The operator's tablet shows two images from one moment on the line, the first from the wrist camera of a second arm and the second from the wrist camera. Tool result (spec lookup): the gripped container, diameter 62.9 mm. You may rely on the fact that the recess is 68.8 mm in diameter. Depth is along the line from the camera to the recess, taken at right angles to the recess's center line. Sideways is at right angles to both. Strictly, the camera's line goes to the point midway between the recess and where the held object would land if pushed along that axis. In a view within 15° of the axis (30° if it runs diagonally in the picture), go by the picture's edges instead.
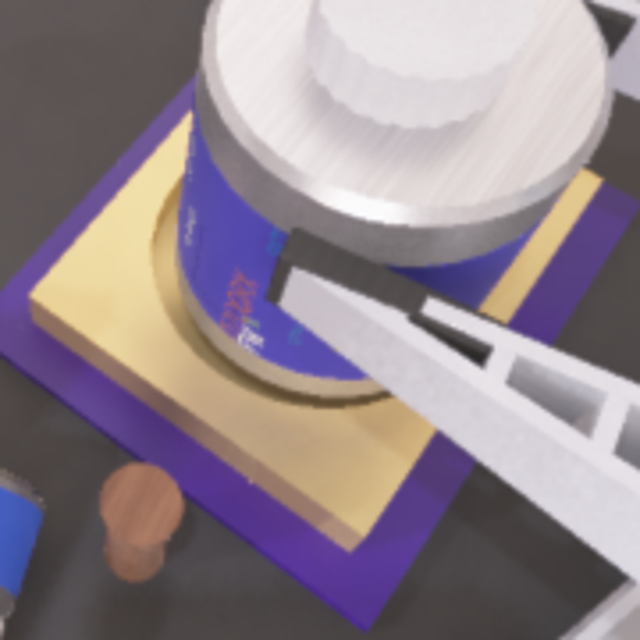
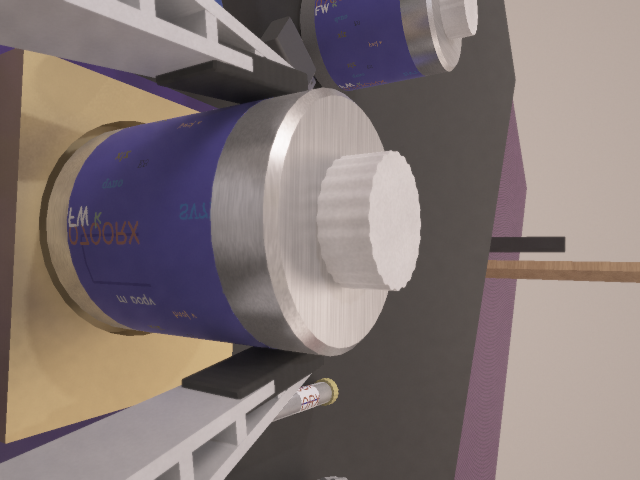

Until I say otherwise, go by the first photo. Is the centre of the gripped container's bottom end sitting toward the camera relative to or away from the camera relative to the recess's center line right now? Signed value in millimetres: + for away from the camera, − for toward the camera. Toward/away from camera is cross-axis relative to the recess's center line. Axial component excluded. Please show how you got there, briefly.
The first photo: leading end at (319, 262), recess at (309, 258)
The second photo: leading end at (142, 229), recess at (147, 228)
Let g be the gap along the axis, d the offset away from the first photo's camera, and s the offset to the right in the first photo
s ≈ 2.2 mm
In the first photo it looks -0.1 mm out along the axis: 0.49 g + 0.87 d - 0.01 s = -0.1
In the second photo it looks -1.6 mm out along the axis: 0.63 g + 0.11 d - 0.77 s = -1.6
Solving: g = 0.2 mm, d = -0.2 mm
Answer: -0.2

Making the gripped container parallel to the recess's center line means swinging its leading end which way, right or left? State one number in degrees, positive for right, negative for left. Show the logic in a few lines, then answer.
Leading end at (319, 262)
50 mm back along its center line: (370, 133)
If it were straight, that would be at (371, 133)
The difference has a component of 0.8 px left
At about 5.87 px/mm, that's 0.8 / 5.87 = 0.1 mm
Its back end leans asin(0.1 / 50) = 0° that way
Answer: 0
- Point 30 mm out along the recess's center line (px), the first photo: (336, 187)
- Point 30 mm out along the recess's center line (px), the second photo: (216, 226)
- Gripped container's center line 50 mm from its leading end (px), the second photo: (266, 225)
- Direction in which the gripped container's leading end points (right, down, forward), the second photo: [-0.86, 0.01, 0.51]
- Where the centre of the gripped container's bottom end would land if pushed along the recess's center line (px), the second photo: (141, 229)
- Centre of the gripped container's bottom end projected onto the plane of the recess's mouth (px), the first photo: (319, 262)
